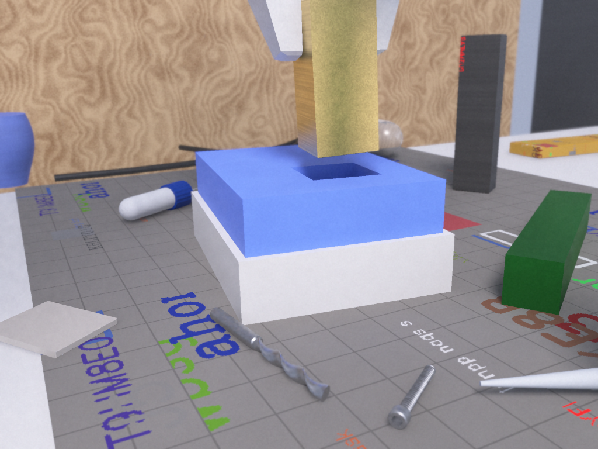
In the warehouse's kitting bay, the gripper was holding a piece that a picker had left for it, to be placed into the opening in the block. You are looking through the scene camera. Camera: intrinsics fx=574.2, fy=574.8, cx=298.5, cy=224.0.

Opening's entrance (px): [334, 170]
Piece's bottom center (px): [337, 149]
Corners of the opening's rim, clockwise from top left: [290, 167], [352, 162], [381, 174], [313, 180]
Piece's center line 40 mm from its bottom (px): [332, 31]
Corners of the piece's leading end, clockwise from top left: [298, 147], [354, 141], [378, 150], [317, 158]
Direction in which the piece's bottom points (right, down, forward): [0.06, 0.95, 0.31]
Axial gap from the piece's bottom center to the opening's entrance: 8.5 mm
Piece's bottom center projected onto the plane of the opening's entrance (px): [337, 172]
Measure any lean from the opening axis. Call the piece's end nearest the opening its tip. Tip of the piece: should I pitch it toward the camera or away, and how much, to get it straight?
Toward, 2°
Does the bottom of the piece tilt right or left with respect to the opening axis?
Right
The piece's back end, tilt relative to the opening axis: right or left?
Left
